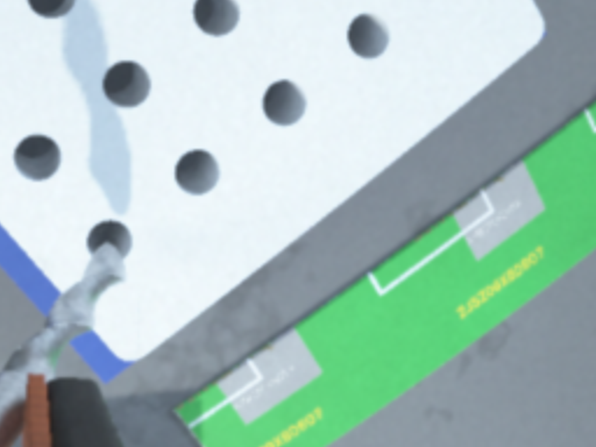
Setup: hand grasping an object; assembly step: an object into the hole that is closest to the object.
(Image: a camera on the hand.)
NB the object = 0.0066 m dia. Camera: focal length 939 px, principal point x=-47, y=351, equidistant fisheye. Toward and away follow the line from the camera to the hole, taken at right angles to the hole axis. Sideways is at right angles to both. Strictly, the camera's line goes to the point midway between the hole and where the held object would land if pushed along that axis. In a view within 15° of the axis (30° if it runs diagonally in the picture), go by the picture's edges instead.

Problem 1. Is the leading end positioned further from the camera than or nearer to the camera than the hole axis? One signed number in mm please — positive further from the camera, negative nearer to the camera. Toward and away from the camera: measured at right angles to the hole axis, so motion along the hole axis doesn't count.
1.0
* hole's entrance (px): x=109, y=242
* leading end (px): x=114, y=261
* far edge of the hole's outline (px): x=118, y=263
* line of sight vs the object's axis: 27.9°
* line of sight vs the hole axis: 18.0°
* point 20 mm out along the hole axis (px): x=126, y=282
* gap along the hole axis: 6.9 mm
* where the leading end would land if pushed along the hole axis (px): x=109, y=248
